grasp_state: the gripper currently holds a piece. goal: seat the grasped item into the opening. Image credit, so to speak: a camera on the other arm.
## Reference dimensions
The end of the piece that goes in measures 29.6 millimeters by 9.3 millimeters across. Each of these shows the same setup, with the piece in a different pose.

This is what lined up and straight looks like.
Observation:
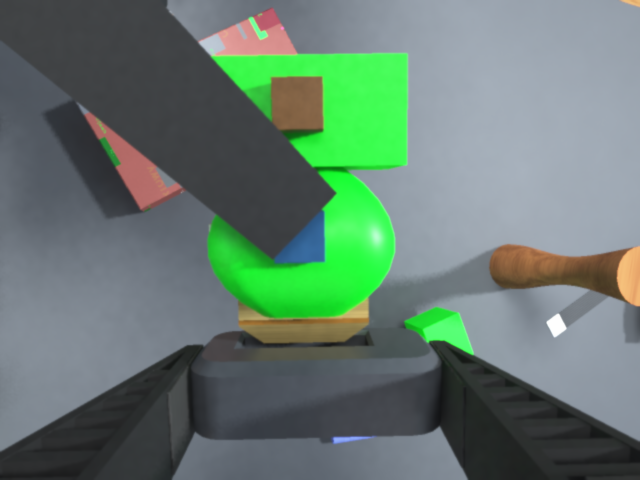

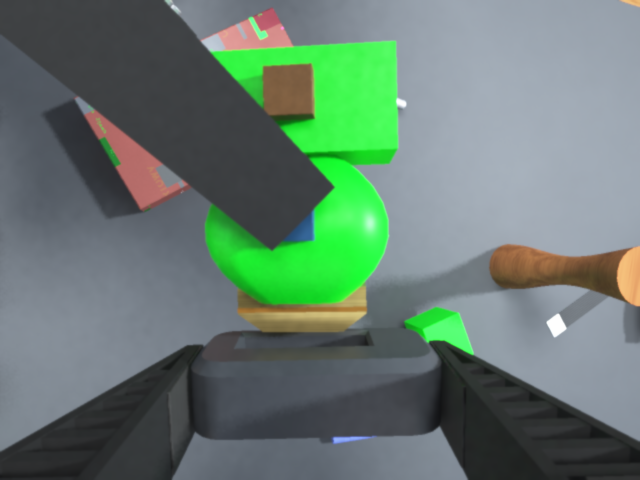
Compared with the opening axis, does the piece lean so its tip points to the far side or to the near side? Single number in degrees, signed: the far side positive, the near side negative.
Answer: -4
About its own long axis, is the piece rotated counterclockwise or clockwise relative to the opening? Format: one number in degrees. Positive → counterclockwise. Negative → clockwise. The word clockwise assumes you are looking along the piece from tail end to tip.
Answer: -5
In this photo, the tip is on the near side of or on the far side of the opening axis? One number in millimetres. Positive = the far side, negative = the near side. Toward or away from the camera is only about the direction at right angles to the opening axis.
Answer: 0.2
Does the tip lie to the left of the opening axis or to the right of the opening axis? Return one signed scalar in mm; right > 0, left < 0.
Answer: 0.0
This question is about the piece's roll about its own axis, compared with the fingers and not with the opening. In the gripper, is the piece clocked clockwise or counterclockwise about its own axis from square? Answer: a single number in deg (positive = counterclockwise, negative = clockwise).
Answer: -5
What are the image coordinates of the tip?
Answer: (304, 329)

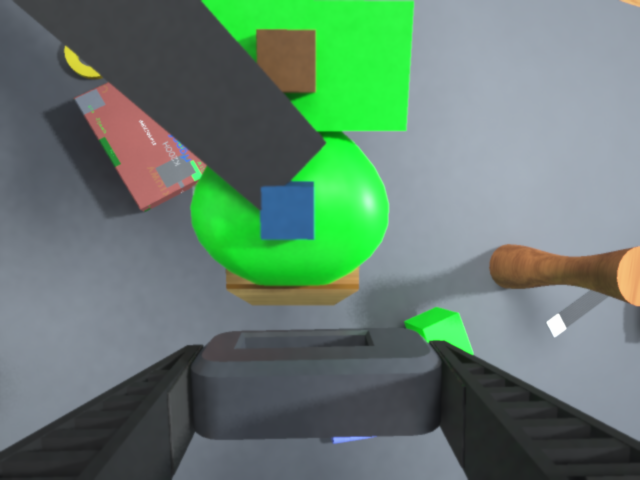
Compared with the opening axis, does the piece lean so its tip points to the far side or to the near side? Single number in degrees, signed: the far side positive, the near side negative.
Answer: 11
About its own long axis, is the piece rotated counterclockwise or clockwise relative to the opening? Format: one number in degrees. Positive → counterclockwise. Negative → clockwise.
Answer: 0
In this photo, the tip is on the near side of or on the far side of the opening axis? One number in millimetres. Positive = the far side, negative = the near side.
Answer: 0.2
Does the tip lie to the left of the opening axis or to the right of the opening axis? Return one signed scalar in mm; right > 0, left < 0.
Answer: -2.4
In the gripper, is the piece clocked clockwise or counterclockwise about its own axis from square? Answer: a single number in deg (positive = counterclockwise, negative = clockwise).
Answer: 0
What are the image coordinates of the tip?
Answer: (293, 300)

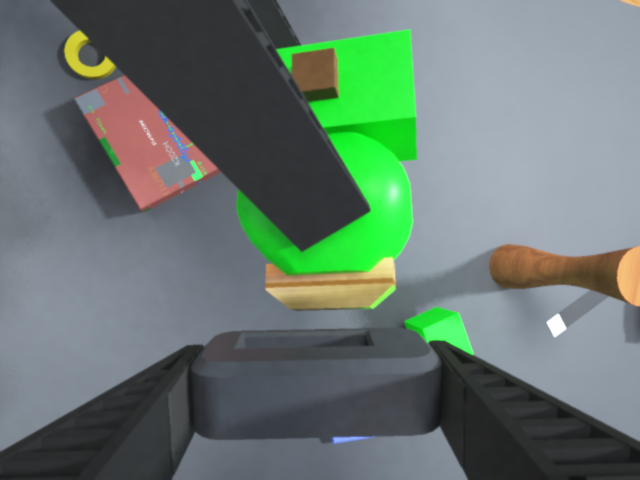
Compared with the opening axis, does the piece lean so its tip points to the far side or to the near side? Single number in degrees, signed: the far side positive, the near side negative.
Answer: -19
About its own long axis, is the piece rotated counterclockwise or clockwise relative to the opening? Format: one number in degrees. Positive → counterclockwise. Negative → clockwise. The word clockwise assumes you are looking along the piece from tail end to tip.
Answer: -13
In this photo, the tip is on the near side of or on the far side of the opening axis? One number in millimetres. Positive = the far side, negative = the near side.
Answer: -1.5
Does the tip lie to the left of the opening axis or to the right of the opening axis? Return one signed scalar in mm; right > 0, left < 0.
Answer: 6.6
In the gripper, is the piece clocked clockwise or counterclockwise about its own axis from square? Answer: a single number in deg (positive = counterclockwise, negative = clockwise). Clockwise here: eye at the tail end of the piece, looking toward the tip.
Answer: -10
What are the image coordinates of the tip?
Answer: (331, 308)

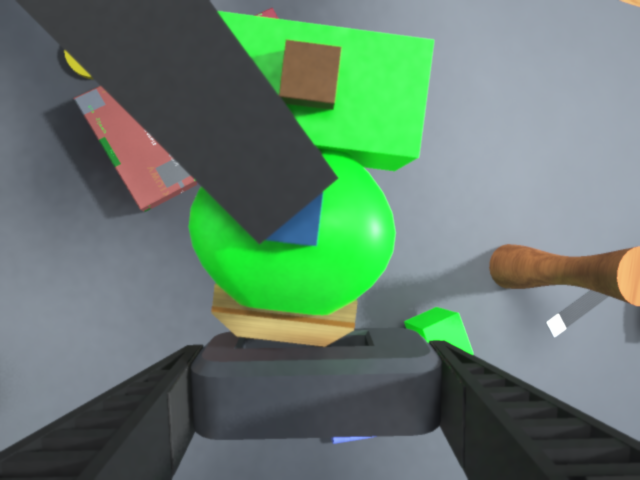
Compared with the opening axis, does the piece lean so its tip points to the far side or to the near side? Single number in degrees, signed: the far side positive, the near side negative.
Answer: -3
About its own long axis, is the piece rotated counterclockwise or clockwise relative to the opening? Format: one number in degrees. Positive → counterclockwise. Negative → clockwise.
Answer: 0
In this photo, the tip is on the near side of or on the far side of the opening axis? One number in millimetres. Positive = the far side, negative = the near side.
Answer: -9.8
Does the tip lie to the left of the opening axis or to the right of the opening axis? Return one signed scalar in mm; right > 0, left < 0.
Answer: -5.2
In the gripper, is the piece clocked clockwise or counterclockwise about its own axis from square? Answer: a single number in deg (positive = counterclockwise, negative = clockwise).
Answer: 0
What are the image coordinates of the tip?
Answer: (281, 337)

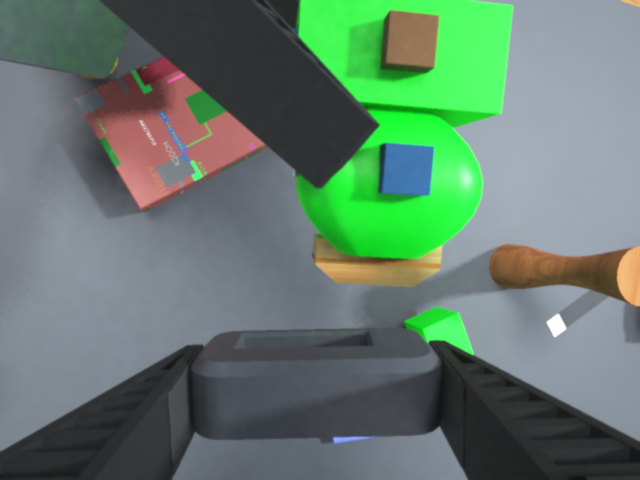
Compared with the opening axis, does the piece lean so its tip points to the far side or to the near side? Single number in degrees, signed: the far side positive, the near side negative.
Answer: 0
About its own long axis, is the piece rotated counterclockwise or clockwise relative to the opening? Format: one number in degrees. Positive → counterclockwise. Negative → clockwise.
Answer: 5
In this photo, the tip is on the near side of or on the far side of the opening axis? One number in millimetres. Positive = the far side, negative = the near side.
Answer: 4.1
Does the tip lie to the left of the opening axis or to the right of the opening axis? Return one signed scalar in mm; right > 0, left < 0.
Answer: 16.6
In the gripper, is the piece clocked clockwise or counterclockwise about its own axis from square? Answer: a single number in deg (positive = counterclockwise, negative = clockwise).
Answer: 32
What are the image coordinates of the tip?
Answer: (372, 282)

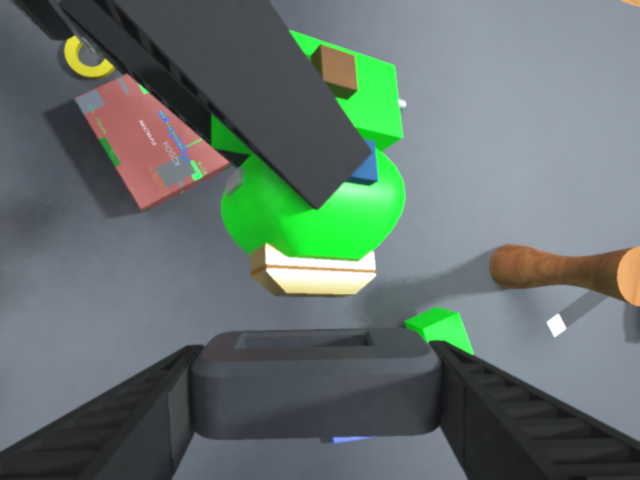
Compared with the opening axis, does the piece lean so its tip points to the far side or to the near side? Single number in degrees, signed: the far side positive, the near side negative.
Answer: -21
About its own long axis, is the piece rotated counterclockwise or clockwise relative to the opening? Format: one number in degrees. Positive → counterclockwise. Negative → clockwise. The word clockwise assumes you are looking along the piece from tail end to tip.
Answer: 30
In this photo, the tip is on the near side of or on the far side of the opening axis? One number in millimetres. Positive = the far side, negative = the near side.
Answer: 1.5
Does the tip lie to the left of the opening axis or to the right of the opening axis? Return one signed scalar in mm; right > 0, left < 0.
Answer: 3.0
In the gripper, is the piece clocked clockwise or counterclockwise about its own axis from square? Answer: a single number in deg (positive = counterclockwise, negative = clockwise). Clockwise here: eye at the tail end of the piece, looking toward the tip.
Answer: 15
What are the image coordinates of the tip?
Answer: (316, 295)

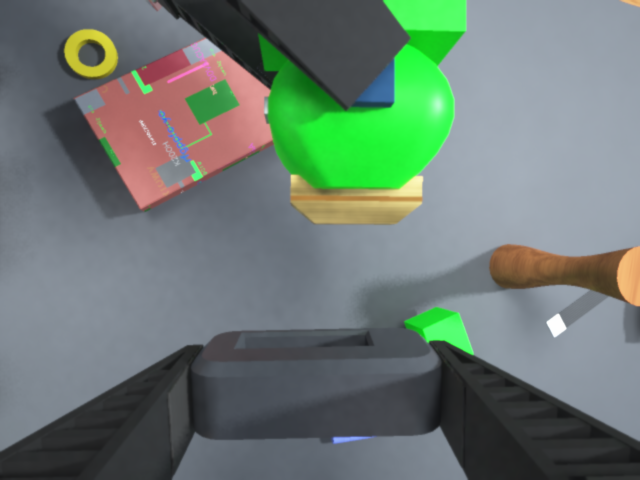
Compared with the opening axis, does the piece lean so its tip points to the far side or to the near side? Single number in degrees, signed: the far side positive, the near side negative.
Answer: -7
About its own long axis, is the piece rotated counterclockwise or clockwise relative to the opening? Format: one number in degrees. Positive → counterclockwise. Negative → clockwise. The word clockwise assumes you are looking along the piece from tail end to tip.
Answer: 2
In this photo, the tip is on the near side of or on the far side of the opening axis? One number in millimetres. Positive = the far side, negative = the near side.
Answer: 0.6
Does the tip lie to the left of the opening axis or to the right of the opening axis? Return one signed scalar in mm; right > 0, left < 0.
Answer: 12.1
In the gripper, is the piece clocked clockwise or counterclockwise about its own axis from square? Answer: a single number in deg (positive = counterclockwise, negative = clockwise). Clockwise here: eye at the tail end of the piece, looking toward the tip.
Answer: 0
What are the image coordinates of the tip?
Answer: (354, 224)
